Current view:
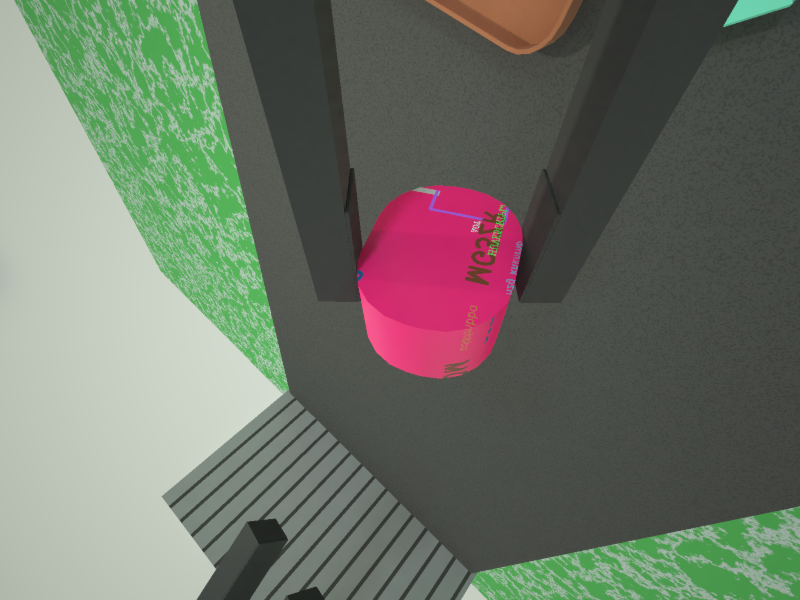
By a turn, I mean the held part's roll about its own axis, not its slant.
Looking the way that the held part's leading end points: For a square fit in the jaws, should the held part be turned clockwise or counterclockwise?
Counterclockwise

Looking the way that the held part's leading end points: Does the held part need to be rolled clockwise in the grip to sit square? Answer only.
No

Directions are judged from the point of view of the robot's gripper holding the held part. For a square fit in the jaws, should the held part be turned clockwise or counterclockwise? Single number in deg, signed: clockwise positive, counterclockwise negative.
-18

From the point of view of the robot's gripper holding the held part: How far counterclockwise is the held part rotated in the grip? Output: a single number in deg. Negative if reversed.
-18
